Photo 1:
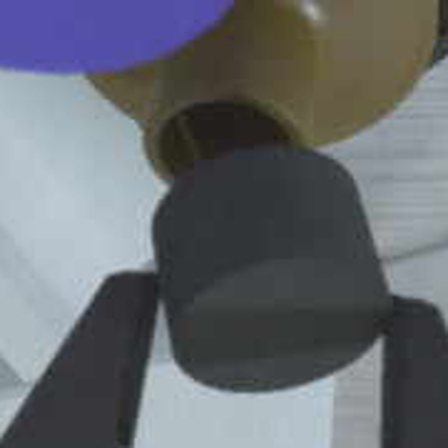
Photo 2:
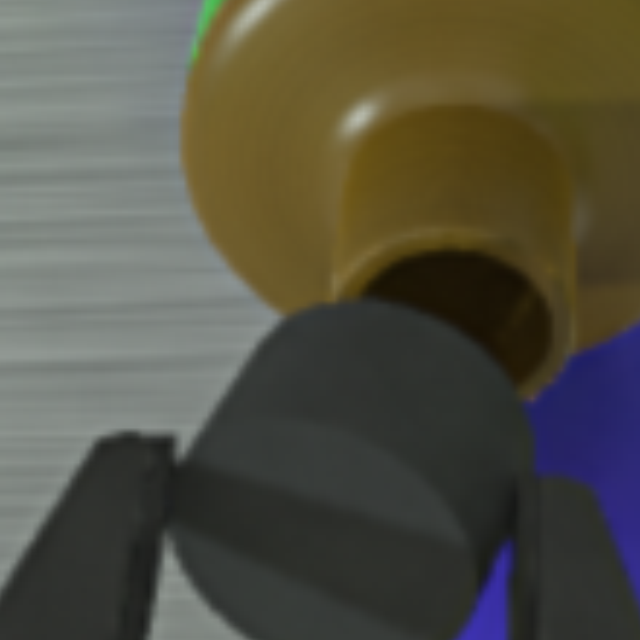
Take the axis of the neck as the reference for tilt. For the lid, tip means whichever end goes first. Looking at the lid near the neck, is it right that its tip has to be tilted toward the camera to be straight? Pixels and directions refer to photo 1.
No
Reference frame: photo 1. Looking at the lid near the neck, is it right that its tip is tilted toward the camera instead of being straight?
Yes
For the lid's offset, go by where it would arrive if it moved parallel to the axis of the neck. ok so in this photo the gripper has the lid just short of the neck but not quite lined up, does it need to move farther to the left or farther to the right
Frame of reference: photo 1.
farther to the left
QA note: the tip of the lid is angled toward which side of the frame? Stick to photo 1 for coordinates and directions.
Left
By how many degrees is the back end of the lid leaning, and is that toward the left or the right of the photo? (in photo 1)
16°, toward the right.
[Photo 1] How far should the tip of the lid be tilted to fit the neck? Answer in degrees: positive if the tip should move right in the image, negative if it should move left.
+16°
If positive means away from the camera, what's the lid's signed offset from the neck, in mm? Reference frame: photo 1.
-1.5 mm
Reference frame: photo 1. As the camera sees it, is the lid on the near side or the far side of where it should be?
the near side
